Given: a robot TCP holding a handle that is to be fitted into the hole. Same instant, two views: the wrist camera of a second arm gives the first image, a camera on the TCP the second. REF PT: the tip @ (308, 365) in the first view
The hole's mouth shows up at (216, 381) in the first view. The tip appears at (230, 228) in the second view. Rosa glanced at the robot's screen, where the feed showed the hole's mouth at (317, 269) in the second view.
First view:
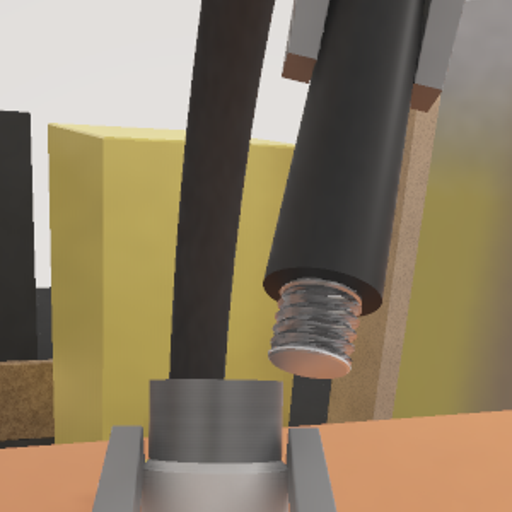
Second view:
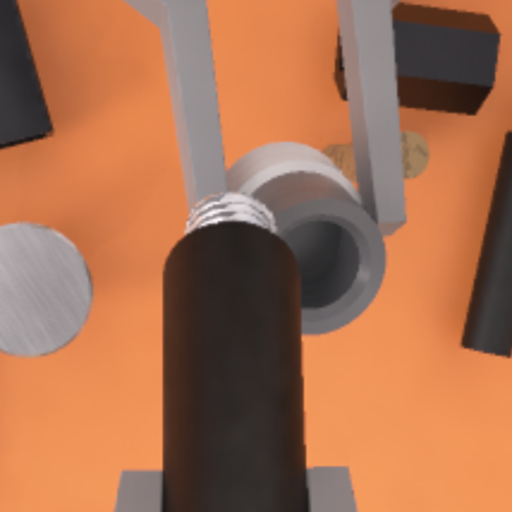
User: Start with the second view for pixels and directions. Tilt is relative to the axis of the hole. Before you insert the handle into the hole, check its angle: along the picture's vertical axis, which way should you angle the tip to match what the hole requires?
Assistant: Down

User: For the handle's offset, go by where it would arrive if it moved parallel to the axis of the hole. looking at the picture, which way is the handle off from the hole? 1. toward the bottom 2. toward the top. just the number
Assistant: 2

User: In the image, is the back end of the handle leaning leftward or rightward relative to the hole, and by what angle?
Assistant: Leftward, 11°

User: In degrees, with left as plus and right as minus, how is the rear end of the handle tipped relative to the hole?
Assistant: +11°

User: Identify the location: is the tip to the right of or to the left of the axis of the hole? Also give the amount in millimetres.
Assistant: left, 16.7 mm

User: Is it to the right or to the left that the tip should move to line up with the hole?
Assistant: right

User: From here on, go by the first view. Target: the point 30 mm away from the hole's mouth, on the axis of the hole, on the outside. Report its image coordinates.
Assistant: (217, 226)

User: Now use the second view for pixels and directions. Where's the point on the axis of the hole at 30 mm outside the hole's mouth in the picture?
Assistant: (367, 340)

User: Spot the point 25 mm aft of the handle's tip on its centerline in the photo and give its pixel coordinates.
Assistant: (232, 320)

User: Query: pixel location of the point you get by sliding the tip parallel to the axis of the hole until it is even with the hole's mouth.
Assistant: (227, 223)

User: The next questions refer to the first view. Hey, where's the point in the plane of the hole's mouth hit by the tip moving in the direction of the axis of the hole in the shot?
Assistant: (308, 380)

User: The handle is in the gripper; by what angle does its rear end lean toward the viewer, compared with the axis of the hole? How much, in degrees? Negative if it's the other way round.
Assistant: -15

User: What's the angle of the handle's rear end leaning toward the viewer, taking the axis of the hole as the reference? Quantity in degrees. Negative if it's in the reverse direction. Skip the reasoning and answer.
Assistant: -15
